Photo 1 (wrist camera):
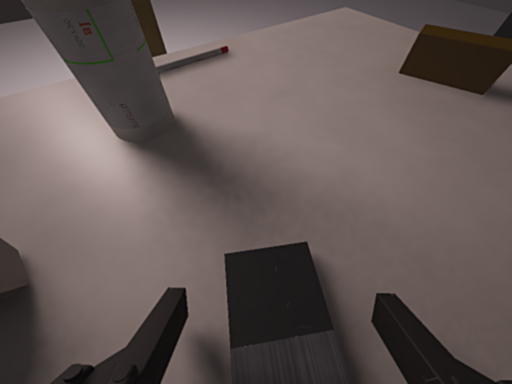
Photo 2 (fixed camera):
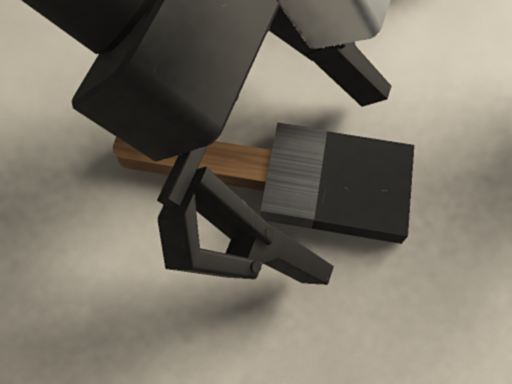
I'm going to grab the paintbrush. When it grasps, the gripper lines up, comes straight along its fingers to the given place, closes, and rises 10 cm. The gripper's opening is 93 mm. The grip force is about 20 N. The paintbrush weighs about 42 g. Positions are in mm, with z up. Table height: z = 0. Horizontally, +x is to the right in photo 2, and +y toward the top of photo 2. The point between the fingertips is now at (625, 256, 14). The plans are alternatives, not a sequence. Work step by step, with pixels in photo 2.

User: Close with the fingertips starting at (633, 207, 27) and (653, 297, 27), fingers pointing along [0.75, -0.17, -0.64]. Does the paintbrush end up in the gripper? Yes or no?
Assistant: Open fingertips: (379, 270) and (403, 93)
Their height above the table: 27 mm
Way in: clear.
Between the pads: nothing. They close 10 mm to the side of it.
Answer: No

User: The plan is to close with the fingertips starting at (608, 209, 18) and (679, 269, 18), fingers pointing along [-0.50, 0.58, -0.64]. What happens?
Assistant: Open fingertips: (320, 271) and (457, 152)
Their height above the table: 18 mm
Way in: clear.
The fingers overlap it by 2 mm from their tips.
They meet a corner or a slope.
That's too steep for friction to hold.
Answer: It slips out as the fingers close.

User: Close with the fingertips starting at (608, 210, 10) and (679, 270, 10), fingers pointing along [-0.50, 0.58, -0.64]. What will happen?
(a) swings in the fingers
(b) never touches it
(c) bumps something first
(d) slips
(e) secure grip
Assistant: Open fingertips: (318, 273) and (451, 157)
Their height above the table: 10 mm
Way in: clear.
The fingers overlap it by 12 mm from their tips.
They meet a corner or a slope.
That's too steep for friction to hold.
Answer: d

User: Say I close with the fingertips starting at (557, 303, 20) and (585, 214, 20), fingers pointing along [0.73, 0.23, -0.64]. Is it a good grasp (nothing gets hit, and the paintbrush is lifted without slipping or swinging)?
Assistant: Open fingertips: (213, 91) and (269, 258)
Their height above the table: 20 mm
Way in: clear.
Between the pads: nothing. They close 2 mm to the side of it.
Answer: No

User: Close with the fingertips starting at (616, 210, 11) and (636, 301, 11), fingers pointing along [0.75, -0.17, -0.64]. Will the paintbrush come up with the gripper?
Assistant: Open fingertips: (335, 271) and (363, 104)
Their height above the table: 11 mm
Way in: clear.
The fingers overlap it by 14 mm from their tips.
Width at the pads: 49 mm
Once gripped, the pads press on it head-on.
Weight: about 42 g
Center of mass: (286, 173)
The pads can hold that.
Answer: Yes.
